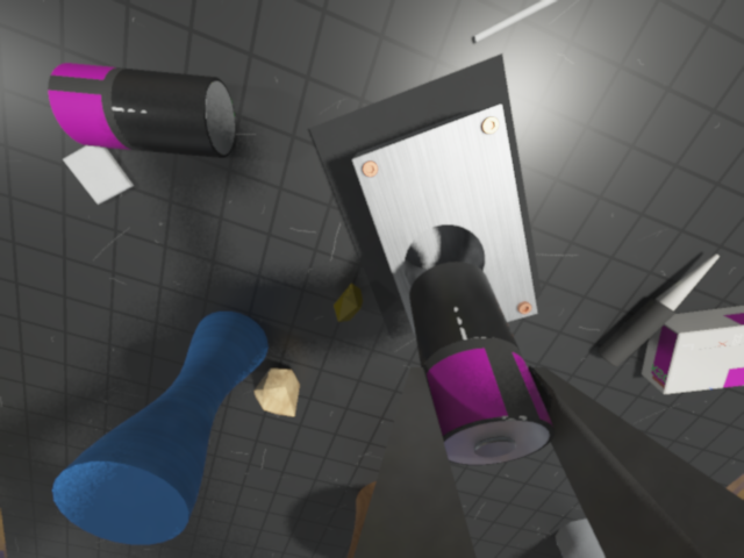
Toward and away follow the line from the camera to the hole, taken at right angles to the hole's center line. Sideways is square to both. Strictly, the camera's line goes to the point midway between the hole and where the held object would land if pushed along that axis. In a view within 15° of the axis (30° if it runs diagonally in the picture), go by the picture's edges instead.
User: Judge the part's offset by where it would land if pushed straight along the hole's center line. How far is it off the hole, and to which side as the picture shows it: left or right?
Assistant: 3.7 mm to the left
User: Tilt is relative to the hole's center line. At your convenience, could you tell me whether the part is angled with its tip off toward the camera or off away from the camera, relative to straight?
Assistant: Toward
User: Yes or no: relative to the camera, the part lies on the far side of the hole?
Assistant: Yes
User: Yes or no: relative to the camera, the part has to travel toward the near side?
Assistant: Yes
